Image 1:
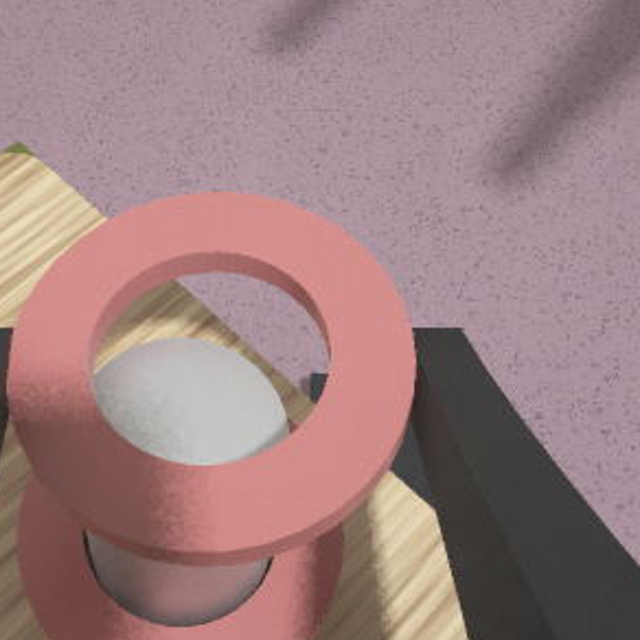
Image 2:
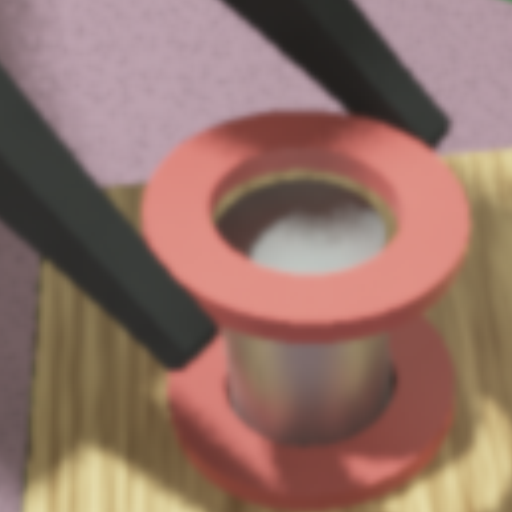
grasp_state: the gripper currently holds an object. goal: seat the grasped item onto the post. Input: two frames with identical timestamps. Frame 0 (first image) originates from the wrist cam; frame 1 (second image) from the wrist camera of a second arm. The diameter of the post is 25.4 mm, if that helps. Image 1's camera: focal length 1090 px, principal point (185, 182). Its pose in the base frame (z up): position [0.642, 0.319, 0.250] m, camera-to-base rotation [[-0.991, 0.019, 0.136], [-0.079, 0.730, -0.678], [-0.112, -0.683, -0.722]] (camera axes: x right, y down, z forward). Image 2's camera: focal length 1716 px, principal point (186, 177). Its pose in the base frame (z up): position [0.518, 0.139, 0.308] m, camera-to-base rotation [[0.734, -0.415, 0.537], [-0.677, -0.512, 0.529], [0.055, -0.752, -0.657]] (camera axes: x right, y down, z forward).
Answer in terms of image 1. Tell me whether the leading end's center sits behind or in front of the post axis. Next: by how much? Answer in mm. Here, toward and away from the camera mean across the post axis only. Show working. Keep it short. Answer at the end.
Image 1: leading end at (210, 370), post at (179, 434)
Image 2: leading end at (304, 231), post at (297, 237)
Let g be the gap along the axis, d the offset away from image 1's camera, and s the offset to the right in image 1
s ≈ 3.5 mm
In image 1 it looks 7.1 mm out along the axis: 0.4 g + 0.92 d - 0.03 s = 7.1
In image 2 it looks 0.7 mm out along the axis: 0.73 g - 0.49 d - 0.49 s = 0.7
Solving: g = 6.6 mm, d = 4.9 mm
=> behind, 4.9 mm
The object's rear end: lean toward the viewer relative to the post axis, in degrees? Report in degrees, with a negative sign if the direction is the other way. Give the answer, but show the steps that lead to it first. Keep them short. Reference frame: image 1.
If it were straight, the object would be seen about 27° from end-on
It's seen about 30° from end-on
Its rear end leans 30 - 27 = 3° away from the viewer, so its leading end points toward the viewer
=> -3
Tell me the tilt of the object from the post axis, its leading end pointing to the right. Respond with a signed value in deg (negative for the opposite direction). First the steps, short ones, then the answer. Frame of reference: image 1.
Leading end at (210, 370)
10 mm back along its center line: (203, 323)
If it were straight, that would be at (212, 326)
The difference has a component of 8.9 px to the left
At about 9.45 px/mm, that's 8.9 / 9.45 = 0.9 mm
Its rear end leans asin(0.9 / 10) = 5° that way, so its leading end points to the right
=> 5
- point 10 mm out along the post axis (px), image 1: (179, 396)
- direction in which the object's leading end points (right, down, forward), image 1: [0.09, 0.63, 0.77]
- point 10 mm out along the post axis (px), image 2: (292, 185)
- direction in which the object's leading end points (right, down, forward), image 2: [0.01, 0.77, 0.63]
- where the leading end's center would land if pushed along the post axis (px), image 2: (307, 265)
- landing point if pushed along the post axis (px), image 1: (209, 395)
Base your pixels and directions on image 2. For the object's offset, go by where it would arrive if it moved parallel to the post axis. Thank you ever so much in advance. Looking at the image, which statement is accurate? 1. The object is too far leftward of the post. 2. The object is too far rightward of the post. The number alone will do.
2
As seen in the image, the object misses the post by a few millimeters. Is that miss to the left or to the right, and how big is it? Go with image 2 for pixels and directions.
To the right, 1.1 mm
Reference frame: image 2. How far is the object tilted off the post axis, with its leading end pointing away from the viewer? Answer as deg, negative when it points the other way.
-2
